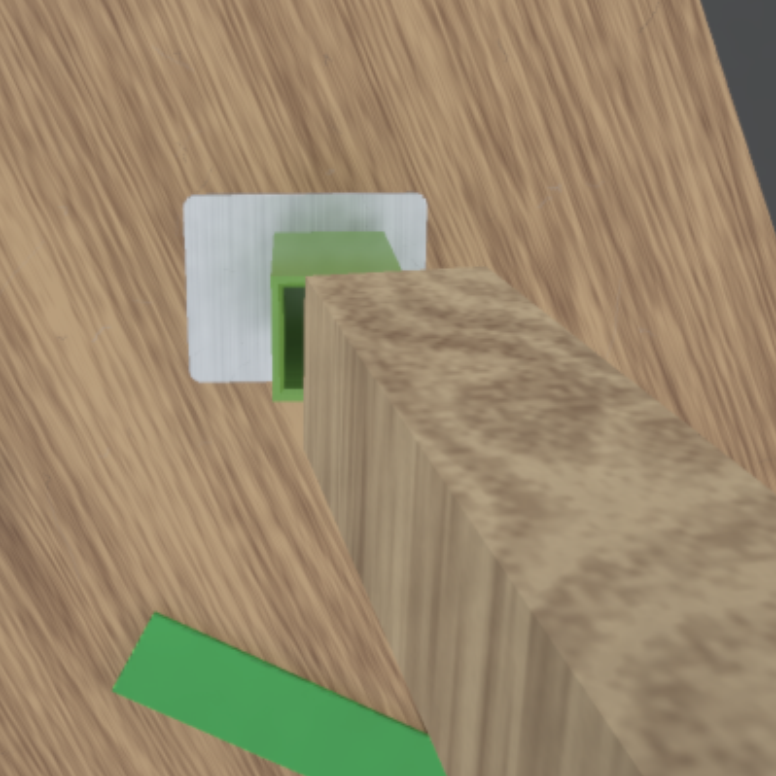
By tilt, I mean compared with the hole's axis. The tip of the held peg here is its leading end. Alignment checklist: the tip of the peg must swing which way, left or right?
right
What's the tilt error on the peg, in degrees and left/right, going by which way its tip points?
11.1° left
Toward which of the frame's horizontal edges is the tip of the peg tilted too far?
Toward the top edge
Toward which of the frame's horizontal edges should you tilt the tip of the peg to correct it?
Toward the bottom edge
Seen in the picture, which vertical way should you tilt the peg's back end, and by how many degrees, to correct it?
Up, 4.0°
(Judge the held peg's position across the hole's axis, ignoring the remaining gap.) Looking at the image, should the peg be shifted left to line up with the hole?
Yes
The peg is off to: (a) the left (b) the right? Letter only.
b
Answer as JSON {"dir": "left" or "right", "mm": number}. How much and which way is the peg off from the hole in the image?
{"dir": "right", "mm": 2.4}
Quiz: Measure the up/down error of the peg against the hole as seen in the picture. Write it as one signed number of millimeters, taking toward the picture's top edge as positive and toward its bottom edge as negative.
+25.8 mm
